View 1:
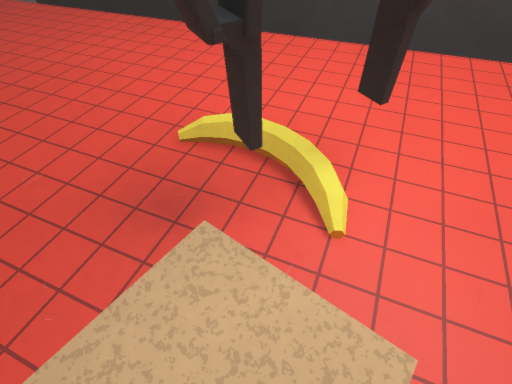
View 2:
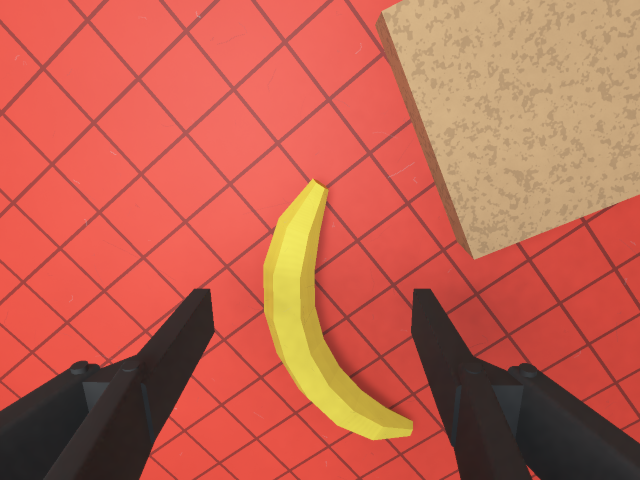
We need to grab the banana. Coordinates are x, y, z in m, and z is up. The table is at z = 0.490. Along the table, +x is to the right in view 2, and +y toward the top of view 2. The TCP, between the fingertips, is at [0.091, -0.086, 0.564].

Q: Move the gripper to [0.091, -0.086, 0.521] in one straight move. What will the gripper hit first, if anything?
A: Nothing

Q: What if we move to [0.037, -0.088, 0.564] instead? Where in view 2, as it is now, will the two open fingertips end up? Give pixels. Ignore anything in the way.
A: [90, 312] and [285, 312]

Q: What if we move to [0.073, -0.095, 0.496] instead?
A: [216, 271] and [359, 271]
